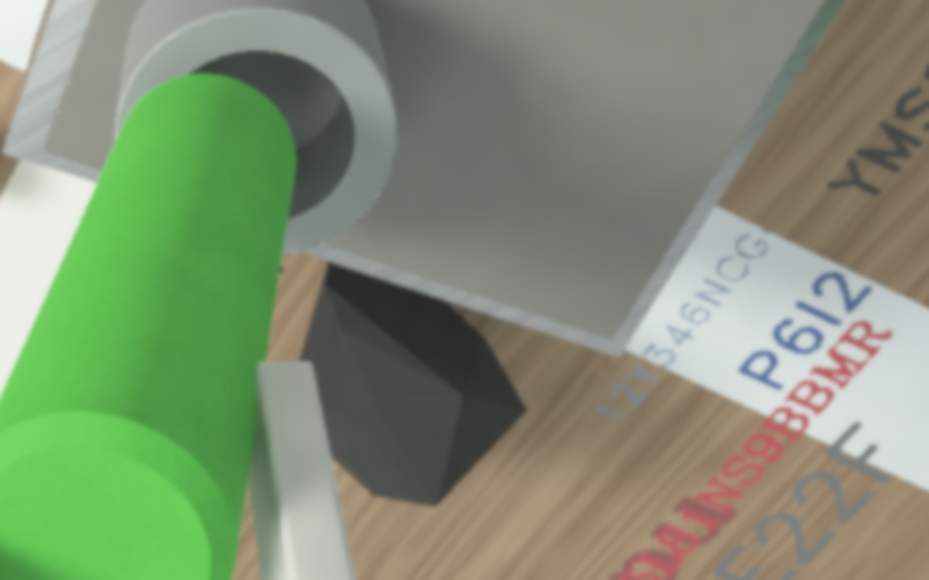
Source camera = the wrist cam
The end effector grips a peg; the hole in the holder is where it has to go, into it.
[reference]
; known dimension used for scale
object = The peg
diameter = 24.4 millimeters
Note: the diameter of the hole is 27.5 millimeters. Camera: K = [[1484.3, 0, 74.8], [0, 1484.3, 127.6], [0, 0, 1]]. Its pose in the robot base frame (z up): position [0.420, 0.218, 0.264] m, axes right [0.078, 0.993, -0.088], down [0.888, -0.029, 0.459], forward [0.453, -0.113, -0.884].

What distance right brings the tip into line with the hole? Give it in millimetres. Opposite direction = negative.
6.6
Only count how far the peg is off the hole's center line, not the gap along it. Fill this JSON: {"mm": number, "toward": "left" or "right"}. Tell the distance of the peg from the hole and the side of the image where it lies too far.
{"mm": 6.6, "toward": "left"}
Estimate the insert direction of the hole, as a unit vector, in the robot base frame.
[0.00, 0.00, -1.00]
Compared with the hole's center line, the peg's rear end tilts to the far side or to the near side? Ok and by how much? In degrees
Near side, 6 deg
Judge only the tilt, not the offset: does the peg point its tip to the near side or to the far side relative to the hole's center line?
Far side
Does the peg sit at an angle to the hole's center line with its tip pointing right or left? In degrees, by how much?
Right, 6 deg
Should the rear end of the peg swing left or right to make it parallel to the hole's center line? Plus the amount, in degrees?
Right, 6 deg
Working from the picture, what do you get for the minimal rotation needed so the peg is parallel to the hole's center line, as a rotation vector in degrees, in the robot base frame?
[-6, 6, 0]
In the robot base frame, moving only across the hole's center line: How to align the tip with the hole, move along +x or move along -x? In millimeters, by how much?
+x, 0.1 mm
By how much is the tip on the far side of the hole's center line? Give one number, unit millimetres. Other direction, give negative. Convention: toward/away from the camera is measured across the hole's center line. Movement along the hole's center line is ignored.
0.0
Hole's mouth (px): (255, 139)
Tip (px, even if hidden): (207, 152)
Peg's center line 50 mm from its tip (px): (155, 329)
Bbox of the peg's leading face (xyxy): [134, 83, 281, 219]
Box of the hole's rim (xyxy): [157, 50, 355, 224]
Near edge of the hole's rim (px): (255, 50)
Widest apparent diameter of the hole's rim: 198 px
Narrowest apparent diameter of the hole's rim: 173 px
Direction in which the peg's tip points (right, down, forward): [0.19, -0.36, 0.91]
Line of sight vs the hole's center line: 28 deg
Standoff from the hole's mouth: 3.6 mm
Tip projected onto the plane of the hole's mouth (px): (207, 140)
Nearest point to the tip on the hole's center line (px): (256, 152)
